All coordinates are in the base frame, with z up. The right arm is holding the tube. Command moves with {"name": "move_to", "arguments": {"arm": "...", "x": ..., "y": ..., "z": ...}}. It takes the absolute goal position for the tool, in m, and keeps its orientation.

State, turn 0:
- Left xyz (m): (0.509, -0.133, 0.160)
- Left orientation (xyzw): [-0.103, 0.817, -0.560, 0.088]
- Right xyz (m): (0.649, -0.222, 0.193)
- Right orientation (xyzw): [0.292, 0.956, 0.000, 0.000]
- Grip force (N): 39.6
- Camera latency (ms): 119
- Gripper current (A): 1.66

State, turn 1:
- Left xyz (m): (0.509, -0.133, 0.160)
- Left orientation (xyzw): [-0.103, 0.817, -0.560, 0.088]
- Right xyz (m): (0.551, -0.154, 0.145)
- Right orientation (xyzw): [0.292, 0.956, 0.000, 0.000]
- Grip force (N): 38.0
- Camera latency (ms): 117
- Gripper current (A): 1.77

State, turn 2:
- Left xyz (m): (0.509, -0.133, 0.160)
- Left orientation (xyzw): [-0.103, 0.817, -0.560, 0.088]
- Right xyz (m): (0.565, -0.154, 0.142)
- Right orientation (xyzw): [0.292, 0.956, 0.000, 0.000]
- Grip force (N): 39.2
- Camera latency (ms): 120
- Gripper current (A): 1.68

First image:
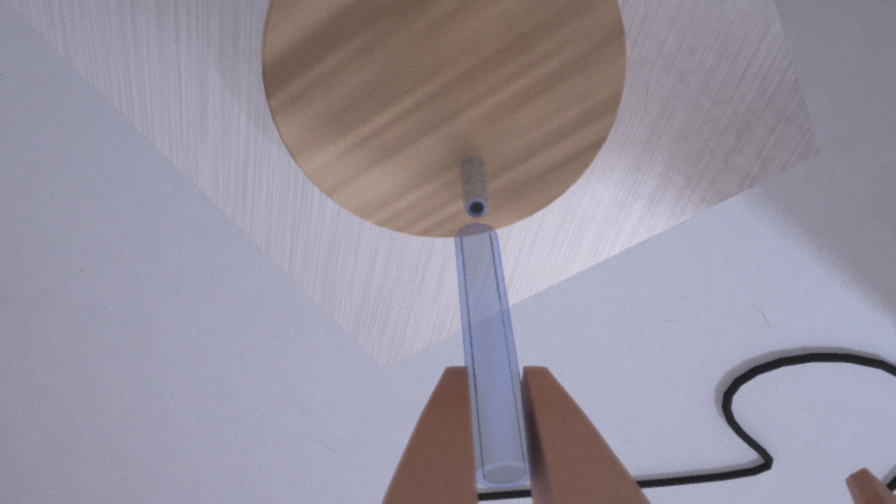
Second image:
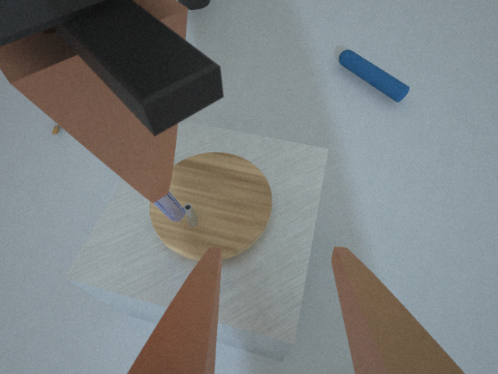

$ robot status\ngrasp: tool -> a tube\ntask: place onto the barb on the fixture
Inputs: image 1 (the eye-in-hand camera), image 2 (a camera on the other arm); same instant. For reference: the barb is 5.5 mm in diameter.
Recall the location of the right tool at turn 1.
(0.551, -0.154, 0.145)

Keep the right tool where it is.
{"name": "move_to", "arguments": {"arm": "right", "x": 0.565, "y": -0.154, "z": 0.142}}

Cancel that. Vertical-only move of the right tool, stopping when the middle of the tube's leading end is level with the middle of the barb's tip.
{"name": "move_to", "arguments": {"arm": "right", "x": 0.565, "y": -0.154, "z": 0.141}}
